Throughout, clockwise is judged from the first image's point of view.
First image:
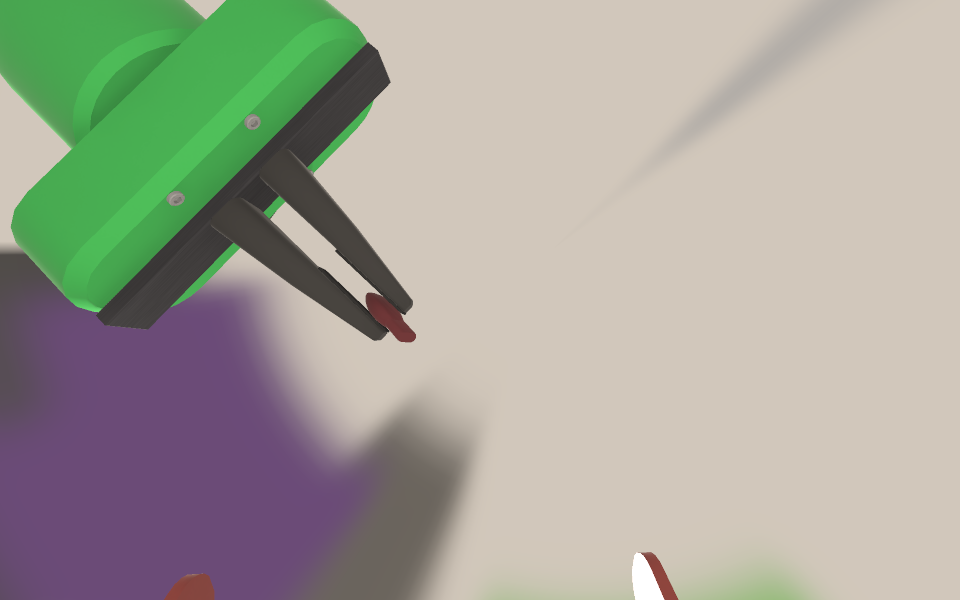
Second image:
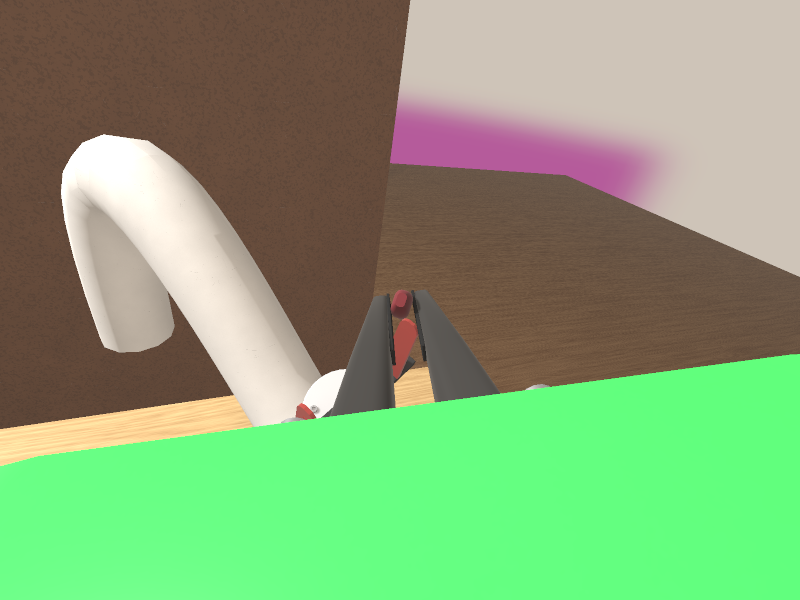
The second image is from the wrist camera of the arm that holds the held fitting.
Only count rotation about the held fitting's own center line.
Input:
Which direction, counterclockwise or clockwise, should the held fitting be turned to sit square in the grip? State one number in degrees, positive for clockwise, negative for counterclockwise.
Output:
25
